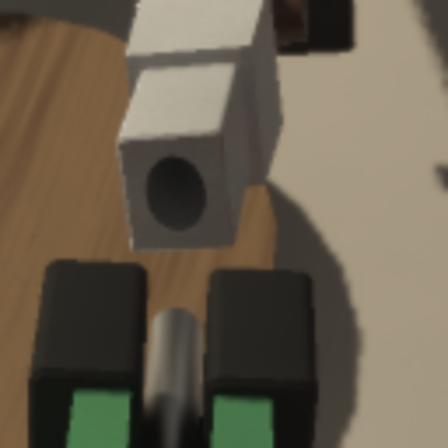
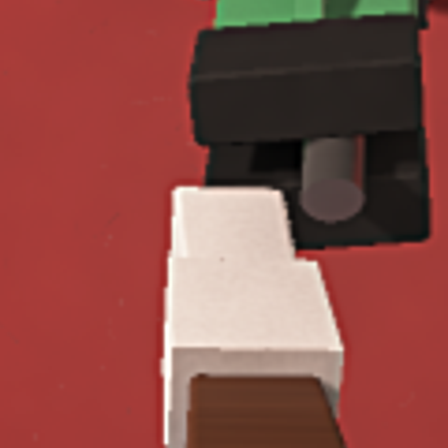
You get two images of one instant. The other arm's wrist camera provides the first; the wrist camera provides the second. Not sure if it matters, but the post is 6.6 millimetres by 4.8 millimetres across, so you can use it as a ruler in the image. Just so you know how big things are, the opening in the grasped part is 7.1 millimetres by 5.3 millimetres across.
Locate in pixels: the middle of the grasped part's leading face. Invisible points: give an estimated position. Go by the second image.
[226, 228]

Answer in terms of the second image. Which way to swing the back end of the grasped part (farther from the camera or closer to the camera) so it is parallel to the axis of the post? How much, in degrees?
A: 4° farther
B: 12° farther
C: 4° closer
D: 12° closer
C

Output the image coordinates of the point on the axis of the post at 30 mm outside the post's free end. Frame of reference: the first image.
[183, 168]

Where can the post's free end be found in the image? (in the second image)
[332, 200]

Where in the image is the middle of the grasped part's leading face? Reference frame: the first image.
[175, 193]

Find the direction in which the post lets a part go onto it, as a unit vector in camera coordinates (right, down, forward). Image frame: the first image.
[-0.06, 0.53, -0.85]

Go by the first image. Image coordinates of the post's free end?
[175, 338]

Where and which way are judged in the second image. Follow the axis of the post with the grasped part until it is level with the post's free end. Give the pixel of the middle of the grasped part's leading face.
[229, 202]

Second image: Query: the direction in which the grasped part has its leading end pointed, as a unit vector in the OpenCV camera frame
[-0.09, -0.57, 0.82]

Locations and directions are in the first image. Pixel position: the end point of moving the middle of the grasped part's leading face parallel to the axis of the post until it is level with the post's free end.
[173, 233]

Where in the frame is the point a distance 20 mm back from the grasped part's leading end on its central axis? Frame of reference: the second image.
[241, 327]

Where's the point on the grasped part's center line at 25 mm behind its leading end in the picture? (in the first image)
[204, 92]

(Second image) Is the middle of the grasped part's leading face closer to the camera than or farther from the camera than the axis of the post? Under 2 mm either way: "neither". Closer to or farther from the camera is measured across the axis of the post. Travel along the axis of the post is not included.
neither

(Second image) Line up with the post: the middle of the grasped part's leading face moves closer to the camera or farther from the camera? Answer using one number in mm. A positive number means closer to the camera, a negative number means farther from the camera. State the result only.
1.3

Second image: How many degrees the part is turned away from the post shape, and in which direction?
10° clockwise

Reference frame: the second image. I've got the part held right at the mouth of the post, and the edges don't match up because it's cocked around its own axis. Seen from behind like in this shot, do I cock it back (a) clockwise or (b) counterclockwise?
b
